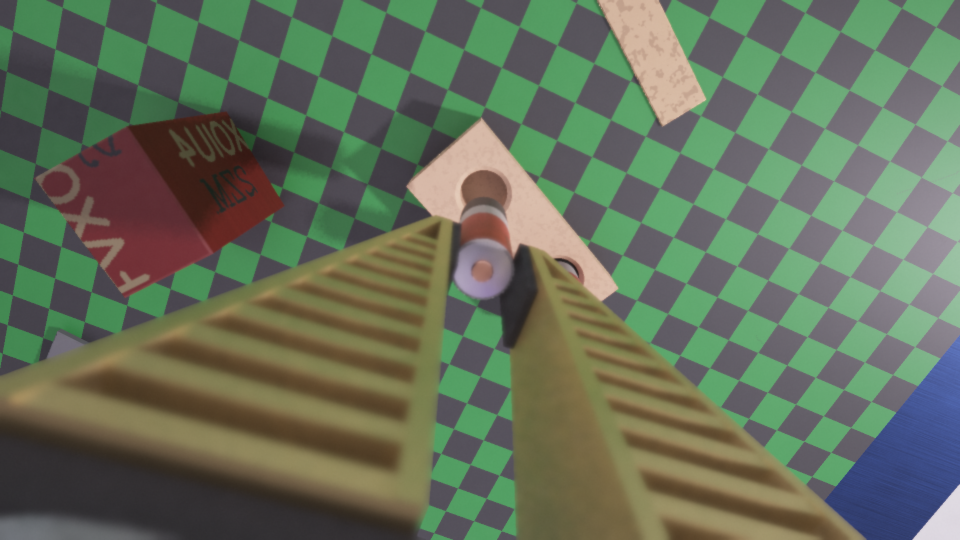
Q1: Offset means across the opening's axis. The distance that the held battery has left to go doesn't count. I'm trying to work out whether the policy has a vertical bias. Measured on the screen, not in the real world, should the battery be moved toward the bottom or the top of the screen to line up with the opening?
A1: Top
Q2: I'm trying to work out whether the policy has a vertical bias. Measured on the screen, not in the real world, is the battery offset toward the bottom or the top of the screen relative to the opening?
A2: Bottom
